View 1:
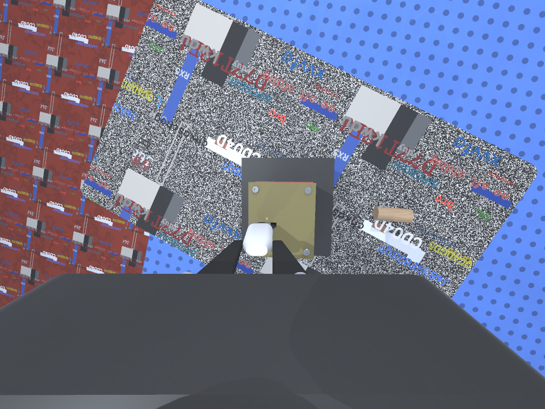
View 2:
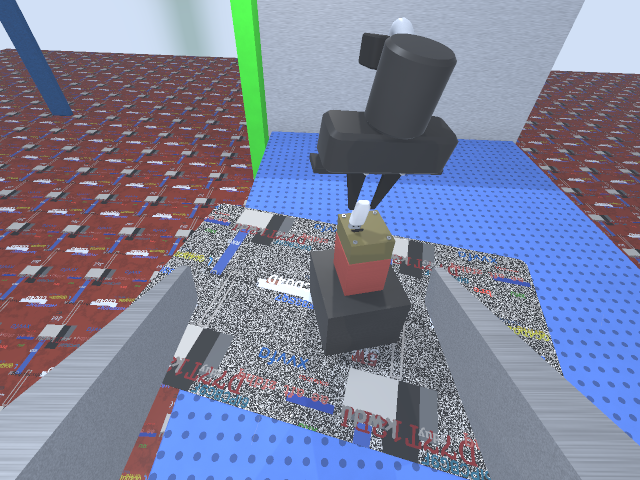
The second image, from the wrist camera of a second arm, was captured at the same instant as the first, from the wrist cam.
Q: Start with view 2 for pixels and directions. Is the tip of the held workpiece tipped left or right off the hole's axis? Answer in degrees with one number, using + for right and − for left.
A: -9.0
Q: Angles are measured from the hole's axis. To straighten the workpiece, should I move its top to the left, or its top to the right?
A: Top to the left
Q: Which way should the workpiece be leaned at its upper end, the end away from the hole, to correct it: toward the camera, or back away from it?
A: Back away from it
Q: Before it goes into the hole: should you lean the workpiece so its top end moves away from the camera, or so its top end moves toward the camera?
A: away
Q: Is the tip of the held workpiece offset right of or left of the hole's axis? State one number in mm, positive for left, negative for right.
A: 4
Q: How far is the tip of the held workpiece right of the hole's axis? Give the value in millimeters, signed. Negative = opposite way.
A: -4
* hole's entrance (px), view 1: [266, 225]
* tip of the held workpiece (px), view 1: [260, 225]
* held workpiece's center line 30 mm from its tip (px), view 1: [257, 243]
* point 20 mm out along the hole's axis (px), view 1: [262, 231]
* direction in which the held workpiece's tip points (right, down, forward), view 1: [-0.01, -0.24, 0.97]
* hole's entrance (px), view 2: [357, 230]
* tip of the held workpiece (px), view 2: [354, 227]
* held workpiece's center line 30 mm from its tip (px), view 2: [361, 208]
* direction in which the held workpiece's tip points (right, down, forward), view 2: [-0.16, 0.64, 0.75]
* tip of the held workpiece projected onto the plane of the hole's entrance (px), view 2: [354, 230]
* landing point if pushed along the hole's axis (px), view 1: [261, 224]
